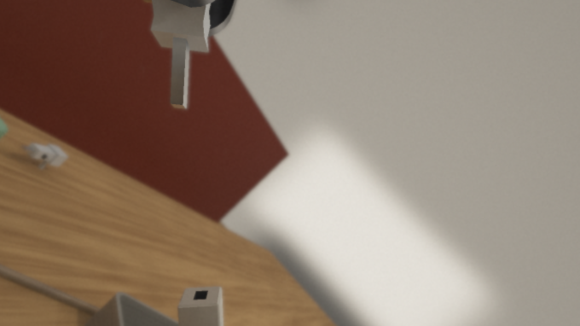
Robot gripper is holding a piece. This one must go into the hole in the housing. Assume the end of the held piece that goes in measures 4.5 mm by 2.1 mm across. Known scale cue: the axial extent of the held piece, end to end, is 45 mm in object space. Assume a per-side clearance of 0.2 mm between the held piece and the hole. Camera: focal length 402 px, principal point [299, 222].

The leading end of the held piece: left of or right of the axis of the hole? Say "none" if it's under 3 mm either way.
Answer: none
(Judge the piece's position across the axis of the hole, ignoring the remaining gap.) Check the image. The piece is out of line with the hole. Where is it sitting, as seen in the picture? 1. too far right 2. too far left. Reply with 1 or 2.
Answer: 2
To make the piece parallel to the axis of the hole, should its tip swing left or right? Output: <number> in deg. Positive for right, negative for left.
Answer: 6.0
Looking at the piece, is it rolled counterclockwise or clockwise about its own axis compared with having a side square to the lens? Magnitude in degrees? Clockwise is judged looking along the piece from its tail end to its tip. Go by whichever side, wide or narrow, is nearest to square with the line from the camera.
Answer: 8.9° clockwise
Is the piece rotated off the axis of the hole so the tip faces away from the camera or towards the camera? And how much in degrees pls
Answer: 3.0° towards
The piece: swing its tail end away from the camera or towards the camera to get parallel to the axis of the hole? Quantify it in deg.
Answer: 3.0° towards
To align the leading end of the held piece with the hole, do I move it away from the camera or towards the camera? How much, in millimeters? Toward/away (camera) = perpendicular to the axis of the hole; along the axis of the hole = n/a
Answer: 2.9 mm away
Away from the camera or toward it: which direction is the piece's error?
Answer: Toward the camera.
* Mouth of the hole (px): [200, 295]
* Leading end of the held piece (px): [178, 106]
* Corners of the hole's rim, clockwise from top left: [195, 291], [208, 290], [206, 299], [193, 300]
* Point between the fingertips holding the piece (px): [184, 16]
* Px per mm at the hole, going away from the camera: 1.8
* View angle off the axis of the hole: 69.7°
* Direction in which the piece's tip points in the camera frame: [-0.08, 0.99, 0.11]
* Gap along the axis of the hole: 35.5 mm
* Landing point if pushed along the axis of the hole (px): [190, 301]
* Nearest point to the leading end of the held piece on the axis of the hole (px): [190, 108]
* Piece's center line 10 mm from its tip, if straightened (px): [174, 44]
